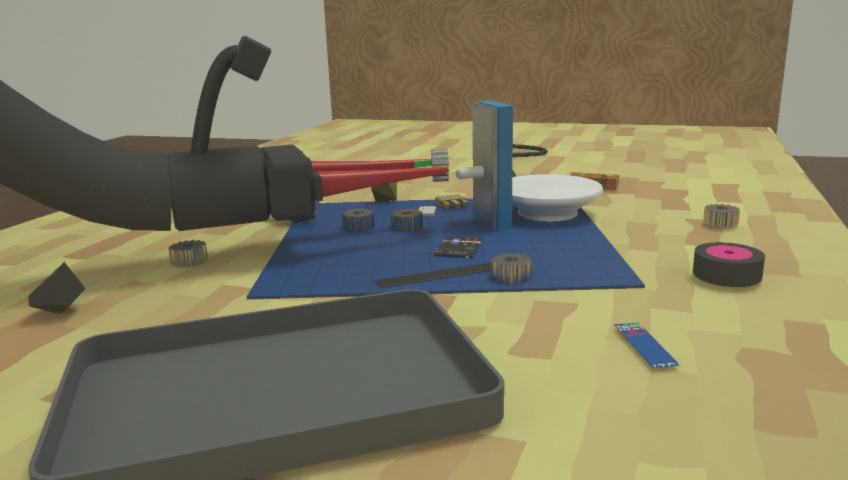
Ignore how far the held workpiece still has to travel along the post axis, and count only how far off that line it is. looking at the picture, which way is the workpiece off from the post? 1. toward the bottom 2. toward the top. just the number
2
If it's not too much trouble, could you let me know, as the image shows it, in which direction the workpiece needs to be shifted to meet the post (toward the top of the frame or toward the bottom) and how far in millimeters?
Toward the bottom of the frame, 9.8 mm
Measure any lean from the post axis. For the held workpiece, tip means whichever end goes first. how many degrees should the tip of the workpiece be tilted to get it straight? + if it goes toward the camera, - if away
-17°
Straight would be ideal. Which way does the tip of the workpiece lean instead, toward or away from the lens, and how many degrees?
Toward the lens, 17°
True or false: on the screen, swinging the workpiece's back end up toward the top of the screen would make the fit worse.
True
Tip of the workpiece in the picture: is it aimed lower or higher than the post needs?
lower
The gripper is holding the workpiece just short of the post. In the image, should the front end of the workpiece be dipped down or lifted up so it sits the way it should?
up
